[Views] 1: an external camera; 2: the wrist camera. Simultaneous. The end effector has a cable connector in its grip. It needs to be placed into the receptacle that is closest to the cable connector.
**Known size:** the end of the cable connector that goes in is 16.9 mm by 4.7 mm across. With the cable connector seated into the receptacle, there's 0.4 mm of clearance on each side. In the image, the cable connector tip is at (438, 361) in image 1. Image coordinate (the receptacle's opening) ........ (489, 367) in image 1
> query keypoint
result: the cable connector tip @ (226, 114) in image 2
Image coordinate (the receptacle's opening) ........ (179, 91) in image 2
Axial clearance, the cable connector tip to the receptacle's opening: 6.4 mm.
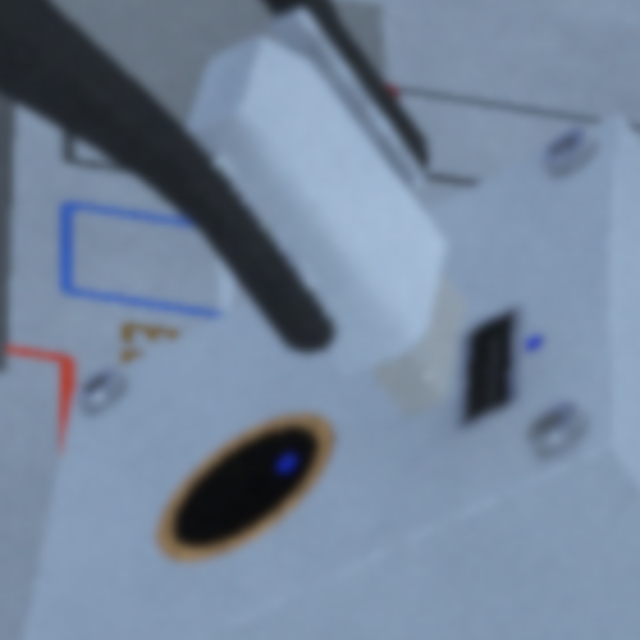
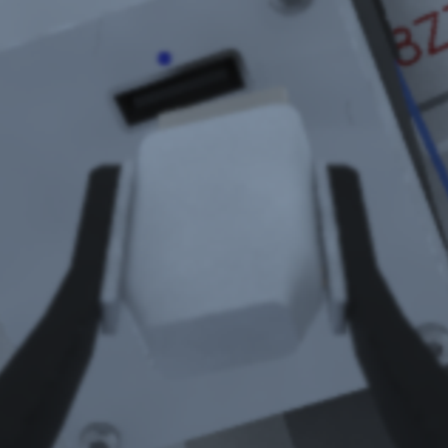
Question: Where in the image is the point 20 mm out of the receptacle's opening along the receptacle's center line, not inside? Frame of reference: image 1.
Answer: (382, 224)
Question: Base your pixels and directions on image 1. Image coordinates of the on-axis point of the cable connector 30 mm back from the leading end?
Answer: (271, 143)
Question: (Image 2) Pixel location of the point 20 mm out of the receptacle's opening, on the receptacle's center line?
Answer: (171, 182)
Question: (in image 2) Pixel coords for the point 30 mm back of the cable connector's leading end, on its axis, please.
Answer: (223, 280)
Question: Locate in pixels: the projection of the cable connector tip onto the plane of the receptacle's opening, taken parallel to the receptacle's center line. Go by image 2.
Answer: (226, 87)
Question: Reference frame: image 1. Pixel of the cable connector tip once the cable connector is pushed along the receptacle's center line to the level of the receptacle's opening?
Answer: (472, 407)
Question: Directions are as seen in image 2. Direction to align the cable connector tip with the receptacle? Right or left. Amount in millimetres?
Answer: Left, 6 mm
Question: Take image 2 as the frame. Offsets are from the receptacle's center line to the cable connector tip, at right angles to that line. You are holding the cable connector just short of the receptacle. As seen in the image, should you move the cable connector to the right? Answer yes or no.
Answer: No
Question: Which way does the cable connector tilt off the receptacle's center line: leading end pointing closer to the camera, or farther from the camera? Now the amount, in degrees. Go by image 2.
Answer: Closer, 1.1 degrees
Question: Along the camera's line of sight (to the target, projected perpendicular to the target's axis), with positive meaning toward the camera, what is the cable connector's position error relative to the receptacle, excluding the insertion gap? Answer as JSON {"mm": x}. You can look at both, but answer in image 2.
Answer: {"mm": 1}
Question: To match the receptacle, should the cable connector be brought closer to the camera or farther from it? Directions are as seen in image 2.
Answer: Farther
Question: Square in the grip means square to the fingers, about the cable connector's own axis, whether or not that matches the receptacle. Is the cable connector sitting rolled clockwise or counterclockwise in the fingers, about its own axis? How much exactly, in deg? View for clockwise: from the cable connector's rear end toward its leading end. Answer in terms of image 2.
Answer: Counterclockwise, 15.5 degrees
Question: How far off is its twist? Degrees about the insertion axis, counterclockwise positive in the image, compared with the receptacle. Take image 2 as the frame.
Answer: -5.4
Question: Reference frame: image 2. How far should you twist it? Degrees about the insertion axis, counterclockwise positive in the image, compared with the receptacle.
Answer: +5.4
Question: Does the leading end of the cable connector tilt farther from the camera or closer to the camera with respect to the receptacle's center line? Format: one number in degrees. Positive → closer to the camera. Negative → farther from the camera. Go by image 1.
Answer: 1.0
